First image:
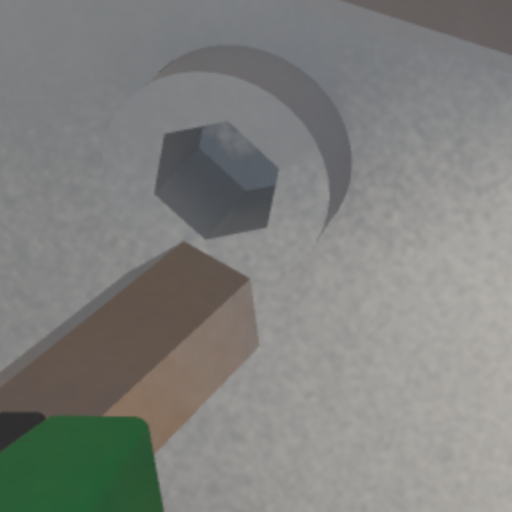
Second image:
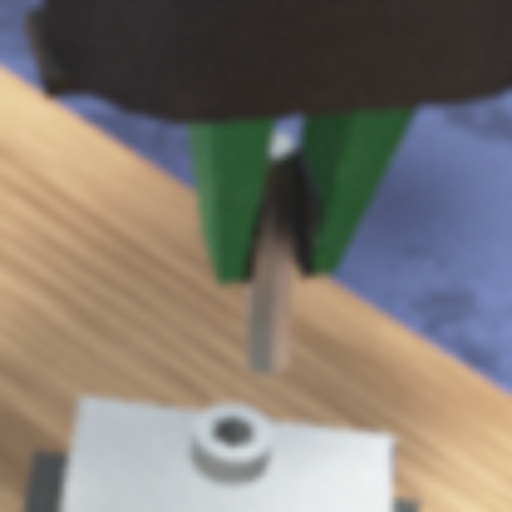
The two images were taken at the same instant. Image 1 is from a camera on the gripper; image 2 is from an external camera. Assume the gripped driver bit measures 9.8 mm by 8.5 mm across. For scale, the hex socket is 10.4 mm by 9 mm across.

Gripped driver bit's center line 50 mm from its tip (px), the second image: (271, 178)
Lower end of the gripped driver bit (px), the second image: (267, 362)
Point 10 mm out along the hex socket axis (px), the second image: (238, 398)
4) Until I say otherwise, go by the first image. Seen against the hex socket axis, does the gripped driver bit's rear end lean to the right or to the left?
Left
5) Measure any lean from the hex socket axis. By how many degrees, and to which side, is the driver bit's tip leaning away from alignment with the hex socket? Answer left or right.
5.7 degrees, right
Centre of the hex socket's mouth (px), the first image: (216, 181)
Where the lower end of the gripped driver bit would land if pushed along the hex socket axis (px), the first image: (280, 199)
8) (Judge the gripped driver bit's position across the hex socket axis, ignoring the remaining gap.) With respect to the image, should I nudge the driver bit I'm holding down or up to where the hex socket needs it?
up
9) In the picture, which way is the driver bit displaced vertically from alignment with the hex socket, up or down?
Down
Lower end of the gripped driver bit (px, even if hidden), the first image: (197, 306)
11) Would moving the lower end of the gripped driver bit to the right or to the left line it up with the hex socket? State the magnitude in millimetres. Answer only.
Left, 4.8 mm
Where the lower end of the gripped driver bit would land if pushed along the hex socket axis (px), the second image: (256, 434)
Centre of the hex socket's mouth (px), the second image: (233, 432)
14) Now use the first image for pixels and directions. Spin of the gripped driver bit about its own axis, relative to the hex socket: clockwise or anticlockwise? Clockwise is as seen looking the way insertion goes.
Anticlockwise
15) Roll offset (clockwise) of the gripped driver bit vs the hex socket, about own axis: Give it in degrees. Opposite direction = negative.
-17.6
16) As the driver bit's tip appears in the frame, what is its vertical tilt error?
Tip tilted down
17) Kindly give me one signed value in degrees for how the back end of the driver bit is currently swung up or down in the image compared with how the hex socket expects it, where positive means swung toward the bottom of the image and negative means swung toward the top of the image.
-1.7°
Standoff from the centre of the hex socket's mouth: 21.5 mm
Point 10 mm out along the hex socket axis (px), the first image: (176, 226)
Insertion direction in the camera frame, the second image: [-0.04, 0.67, 0.74]
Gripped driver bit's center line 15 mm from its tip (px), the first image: (96, 397)
